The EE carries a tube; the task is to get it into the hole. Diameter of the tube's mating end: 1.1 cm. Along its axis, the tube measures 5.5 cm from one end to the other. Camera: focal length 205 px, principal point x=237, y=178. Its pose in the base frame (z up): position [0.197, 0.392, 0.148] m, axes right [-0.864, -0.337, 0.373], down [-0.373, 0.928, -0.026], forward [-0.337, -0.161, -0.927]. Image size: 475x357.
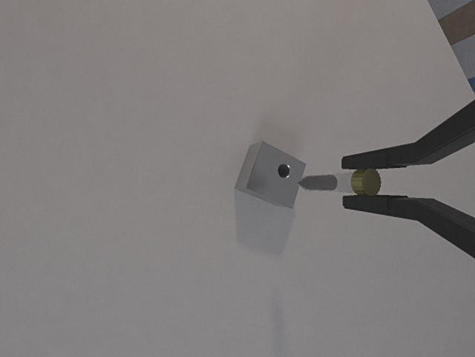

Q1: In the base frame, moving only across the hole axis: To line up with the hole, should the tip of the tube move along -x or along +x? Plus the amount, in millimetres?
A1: 0.2 mm +x
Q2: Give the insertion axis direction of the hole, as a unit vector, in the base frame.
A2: [0.00, 0.00, -1.00]
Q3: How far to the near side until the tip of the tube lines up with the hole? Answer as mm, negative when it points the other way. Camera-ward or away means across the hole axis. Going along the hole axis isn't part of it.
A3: -4.5
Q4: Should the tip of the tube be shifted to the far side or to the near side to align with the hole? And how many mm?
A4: 4.5 mm to the far side
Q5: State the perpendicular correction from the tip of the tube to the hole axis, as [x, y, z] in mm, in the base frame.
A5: [0.2, -11.1, 0.0]
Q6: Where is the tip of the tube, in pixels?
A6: x=298, y=183
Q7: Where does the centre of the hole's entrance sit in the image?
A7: x=284, y=170
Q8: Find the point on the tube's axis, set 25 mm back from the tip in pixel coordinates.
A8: x=324, y=182
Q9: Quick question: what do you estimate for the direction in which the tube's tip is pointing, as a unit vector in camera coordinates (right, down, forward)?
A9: [-0.36, 0.03, 0.93]
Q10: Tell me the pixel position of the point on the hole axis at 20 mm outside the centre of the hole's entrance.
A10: x=299, y=169
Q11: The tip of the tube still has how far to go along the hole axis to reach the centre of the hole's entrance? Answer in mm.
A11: 23.4 mm
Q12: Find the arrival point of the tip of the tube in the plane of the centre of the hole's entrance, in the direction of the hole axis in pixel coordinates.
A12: x=280, y=183
